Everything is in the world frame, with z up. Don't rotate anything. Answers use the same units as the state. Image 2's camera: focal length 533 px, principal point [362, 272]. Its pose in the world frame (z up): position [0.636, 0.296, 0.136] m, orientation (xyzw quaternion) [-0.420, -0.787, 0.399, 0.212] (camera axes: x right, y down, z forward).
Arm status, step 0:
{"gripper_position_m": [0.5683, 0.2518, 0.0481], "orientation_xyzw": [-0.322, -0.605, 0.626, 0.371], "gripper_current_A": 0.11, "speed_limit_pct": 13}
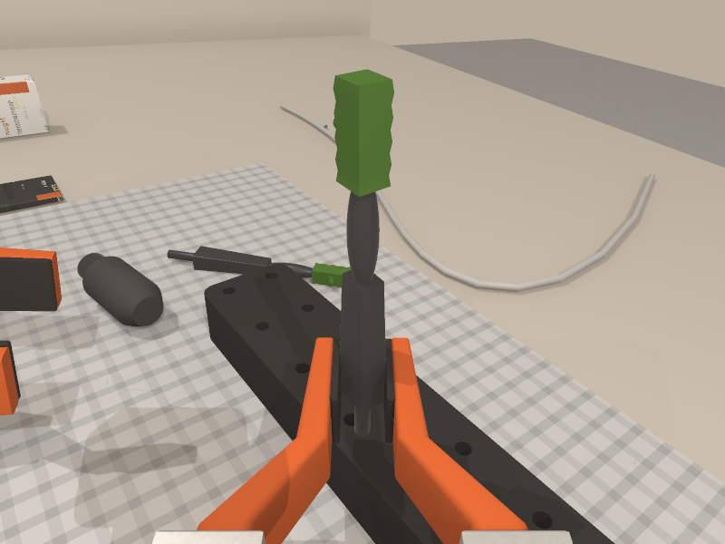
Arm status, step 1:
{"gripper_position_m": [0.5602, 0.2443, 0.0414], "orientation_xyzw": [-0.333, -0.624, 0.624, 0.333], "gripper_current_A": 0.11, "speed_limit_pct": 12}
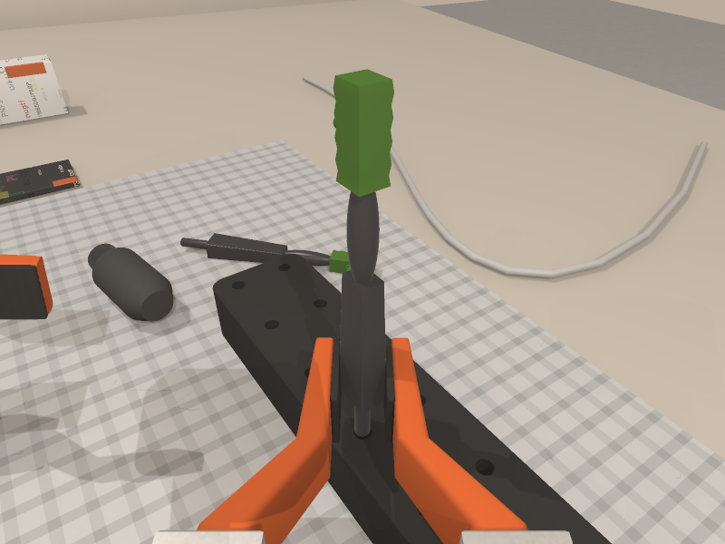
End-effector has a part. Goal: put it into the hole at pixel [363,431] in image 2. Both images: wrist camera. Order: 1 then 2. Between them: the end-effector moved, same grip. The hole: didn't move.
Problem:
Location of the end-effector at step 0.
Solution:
[0.5683, 0.2518, 0.0481]
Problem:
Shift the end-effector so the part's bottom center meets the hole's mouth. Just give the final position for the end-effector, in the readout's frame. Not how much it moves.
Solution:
[0.5603, 0.2446, 0.0410]
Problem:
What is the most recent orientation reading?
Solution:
[-0.333, -0.624, 0.624, 0.333]
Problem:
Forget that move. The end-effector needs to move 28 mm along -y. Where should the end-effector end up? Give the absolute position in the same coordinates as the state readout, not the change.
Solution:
[0.5602, 0.2163, 0.0414]
